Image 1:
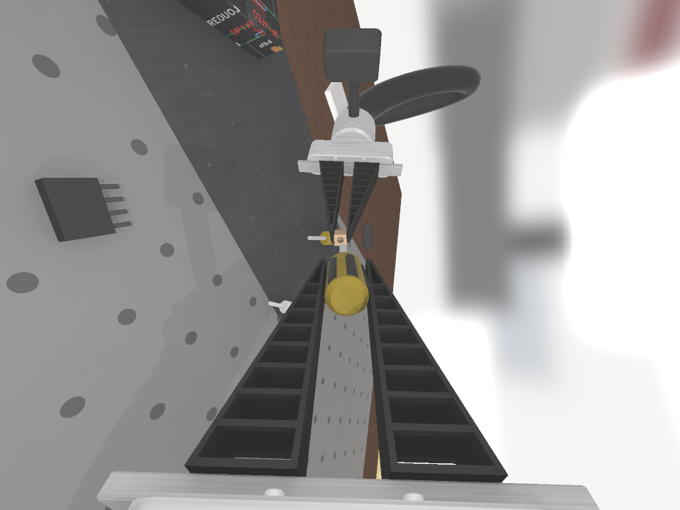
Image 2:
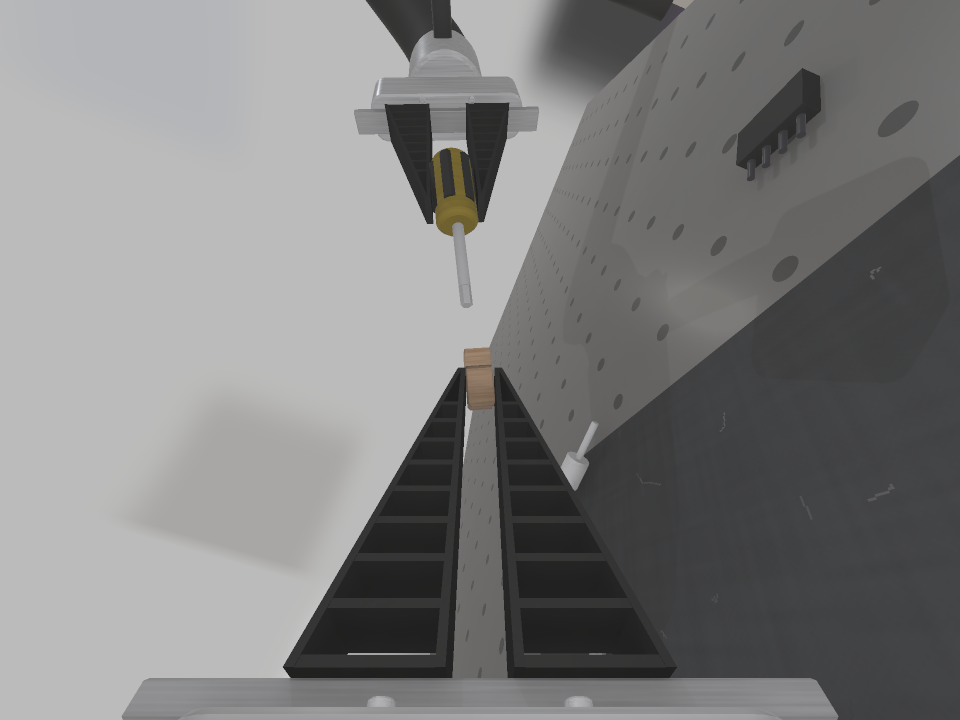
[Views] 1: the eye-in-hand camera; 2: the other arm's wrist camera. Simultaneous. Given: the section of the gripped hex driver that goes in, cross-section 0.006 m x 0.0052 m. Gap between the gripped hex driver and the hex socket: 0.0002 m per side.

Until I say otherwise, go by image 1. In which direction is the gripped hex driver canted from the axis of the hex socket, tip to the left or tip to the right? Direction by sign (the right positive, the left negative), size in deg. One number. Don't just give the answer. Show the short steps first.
Tip at (342, 246)
50 mm back along its center line: (344, 267)
If it were straight, that would be at (343, 266)
The difference has a component of 1.4 px to the right
At about 1.5 px/mm, that's 1.4 / 1.5 = 0.9 mm
Its back end leans asin(0.9 / 50) = 1° that way, so its tip points to the left
So: -1

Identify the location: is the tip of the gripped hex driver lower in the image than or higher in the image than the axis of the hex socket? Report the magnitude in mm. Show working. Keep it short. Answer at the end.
Tip at (342, 246), hex socket at (340, 240)
Gap along the axis ≈ 24.5 mm
Pushed straight in, it lands at (342, 239)
Its miss has a component of 0.4 px toward the top of the picture
Scale that way ≈ 1.03 px/mm
Offset = 0.4 / 1.03 = 0.4 mm
So: Higher, 0.4 mm

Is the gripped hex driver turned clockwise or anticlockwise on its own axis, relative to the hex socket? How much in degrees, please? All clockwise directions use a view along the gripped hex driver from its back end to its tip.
Can't tell exactly from this view: somewhere between 10 deg clockwise and 28 deg anticlockwise. A closer look or another angle would help.

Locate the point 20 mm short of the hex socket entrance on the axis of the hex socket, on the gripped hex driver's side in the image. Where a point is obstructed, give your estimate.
(340, 245)

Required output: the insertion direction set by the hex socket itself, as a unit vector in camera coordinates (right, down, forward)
[0.01, -0.30, 0.95]

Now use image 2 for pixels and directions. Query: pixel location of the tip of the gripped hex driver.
(466, 305)

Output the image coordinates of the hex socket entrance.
(476, 352)

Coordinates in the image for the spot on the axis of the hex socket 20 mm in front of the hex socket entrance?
(472, 313)

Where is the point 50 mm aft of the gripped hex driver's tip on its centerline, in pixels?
(457, 223)

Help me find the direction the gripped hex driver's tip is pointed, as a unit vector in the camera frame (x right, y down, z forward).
[0.11, 0.93, -0.35]

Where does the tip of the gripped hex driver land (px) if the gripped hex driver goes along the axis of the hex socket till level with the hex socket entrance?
(471, 352)
